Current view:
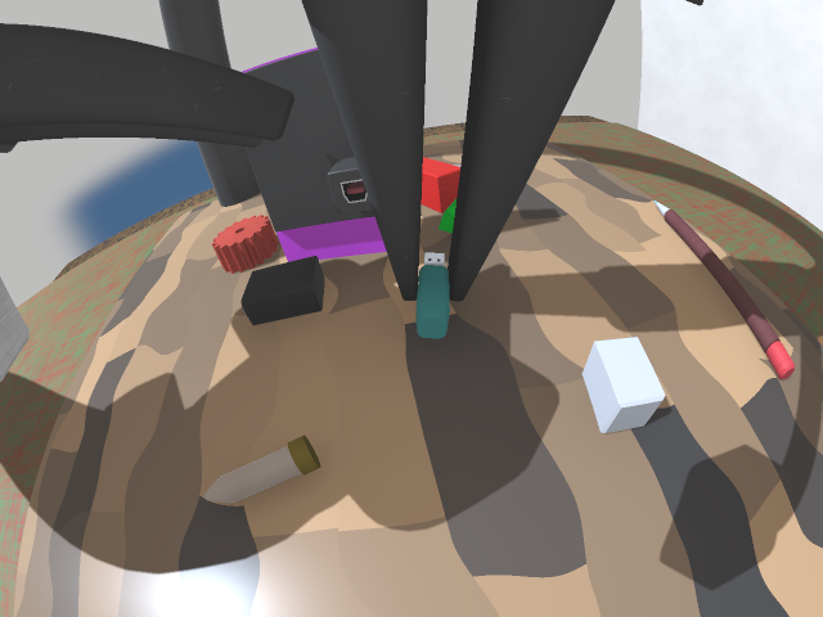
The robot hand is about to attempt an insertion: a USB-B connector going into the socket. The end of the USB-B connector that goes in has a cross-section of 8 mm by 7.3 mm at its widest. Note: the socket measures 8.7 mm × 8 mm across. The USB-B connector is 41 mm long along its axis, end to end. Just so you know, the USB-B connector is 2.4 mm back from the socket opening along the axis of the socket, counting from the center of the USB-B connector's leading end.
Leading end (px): (434, 259)
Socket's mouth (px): (355, 191)
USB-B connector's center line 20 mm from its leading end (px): (433, 288)
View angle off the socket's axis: 24°
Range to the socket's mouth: 13.6 cm
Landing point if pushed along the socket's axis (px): (434, 256)
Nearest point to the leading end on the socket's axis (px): (354, 193)
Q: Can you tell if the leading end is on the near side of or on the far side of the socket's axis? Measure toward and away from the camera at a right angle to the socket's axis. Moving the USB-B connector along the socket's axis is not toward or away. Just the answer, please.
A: Far side
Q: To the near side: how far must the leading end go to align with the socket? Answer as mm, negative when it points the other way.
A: 25.2
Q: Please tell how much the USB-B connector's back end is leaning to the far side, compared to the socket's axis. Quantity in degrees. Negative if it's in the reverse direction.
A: 1
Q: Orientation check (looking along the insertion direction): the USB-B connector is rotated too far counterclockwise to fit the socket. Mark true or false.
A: False
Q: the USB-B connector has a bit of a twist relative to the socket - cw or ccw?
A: cw
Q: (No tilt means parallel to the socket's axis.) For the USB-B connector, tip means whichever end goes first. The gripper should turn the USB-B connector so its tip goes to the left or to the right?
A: So the tip goes to the left.
